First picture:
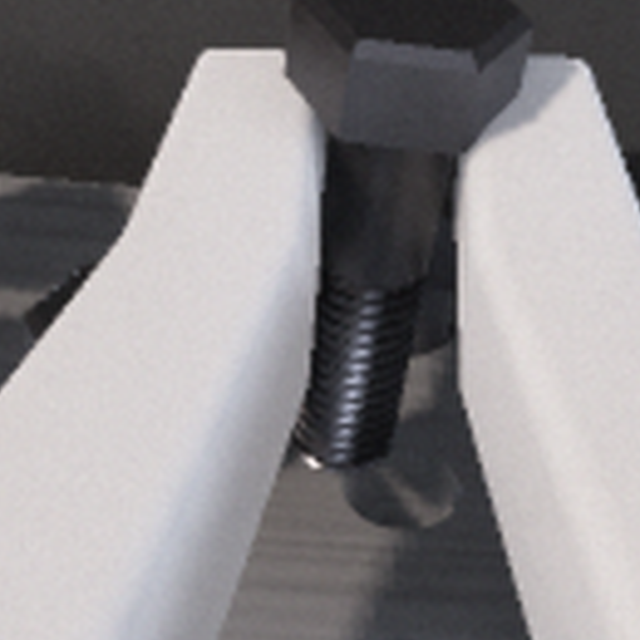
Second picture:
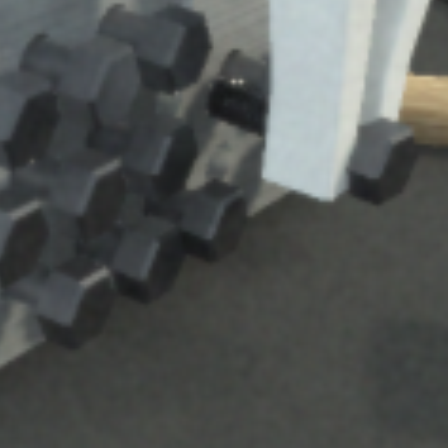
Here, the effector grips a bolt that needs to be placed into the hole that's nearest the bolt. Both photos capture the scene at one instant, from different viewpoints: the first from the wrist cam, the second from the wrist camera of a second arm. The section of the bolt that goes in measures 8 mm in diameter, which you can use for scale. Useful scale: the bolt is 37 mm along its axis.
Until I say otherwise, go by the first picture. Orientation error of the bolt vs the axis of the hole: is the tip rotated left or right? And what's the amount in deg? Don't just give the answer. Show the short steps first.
Tip at (338, 438)
30 mm back along its center line: (399, 99)
If it were straight, that would be at (365, 98)
The difference has a component of 33.1 px right
At about 16.39 px/mm, that's 33.1 / 16.39 = 2.0 mm
Its back end leans asin(2.0 / 30) = 4° that way, so its tip points left
So: 4 degrees left
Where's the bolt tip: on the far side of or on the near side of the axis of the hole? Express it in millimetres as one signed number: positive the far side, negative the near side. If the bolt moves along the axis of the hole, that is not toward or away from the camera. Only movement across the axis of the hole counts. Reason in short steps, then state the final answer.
The first picture: tip at (338, 438), hole at (401, 485)
The second picture: tip at (217, 96), hole at (168, 101)
Let g be the gap along the axis, d the offset away from the first picture's camera, and s the offset to the right in the first picture
s ≈ -5.0 mm
In the first picture it looks 3.0 mm out along the axis: 0.67 g + 0.75 d + 0.02 s = 3.0
In the second picture it looks -3.8 mm across the axis (down is positive): 0.92 d + 0.39 s = -3.8
Solving: g = 6.9 mm, d = -2.0 mm
So: -2.0
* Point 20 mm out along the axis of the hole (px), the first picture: (424, 293)
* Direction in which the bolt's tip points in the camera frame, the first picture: [-0.12, 0.86, 0.49]
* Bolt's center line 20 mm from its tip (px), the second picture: (312, 134)
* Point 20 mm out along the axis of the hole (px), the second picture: (265, 136)
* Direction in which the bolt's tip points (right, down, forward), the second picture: [-0.76, -0.30, 0.57]
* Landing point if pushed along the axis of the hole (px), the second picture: (185, 85)
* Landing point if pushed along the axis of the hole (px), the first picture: (334, 499)
